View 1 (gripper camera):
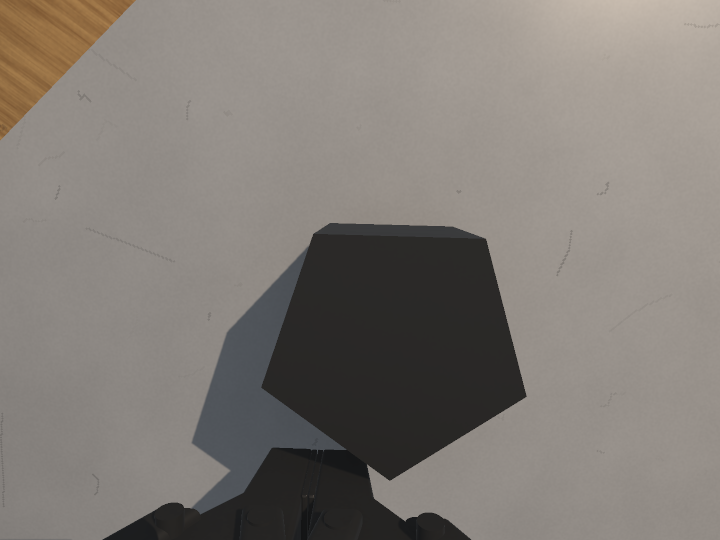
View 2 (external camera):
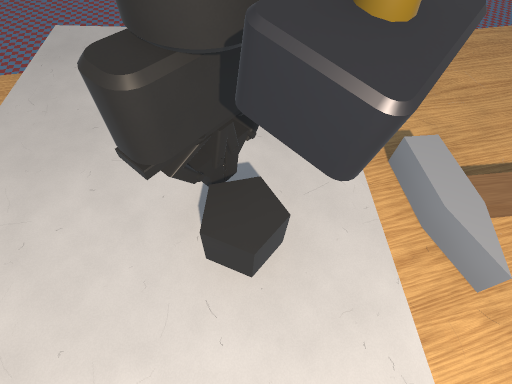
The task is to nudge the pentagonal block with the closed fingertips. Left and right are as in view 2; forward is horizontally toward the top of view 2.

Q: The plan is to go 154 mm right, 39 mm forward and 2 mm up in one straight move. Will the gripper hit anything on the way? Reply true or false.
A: true
